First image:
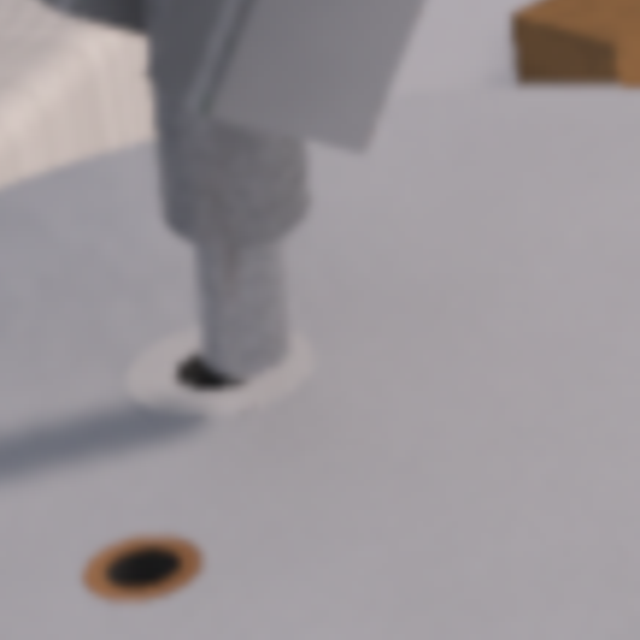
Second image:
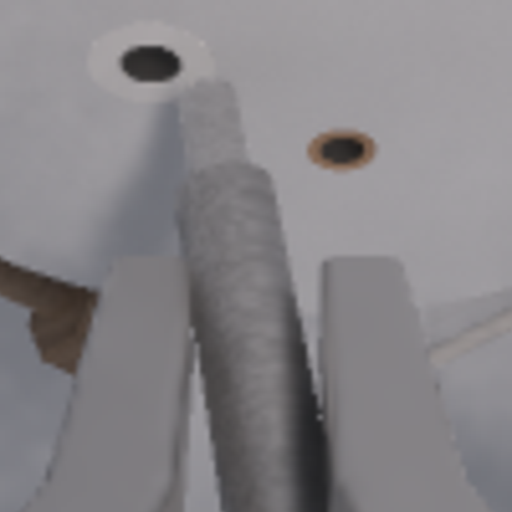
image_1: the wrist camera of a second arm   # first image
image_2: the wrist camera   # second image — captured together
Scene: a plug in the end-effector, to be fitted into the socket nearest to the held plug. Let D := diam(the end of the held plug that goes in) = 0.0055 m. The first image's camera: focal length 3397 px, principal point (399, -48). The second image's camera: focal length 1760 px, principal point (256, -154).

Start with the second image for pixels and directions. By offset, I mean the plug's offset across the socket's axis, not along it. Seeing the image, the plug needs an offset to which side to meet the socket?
The left
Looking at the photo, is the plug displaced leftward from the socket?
No
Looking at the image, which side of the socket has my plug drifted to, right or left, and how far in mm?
Right, 5.1 mm
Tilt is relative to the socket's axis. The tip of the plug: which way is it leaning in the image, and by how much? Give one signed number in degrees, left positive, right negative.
9°
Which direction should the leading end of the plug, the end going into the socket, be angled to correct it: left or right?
right
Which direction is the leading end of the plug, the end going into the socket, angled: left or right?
left
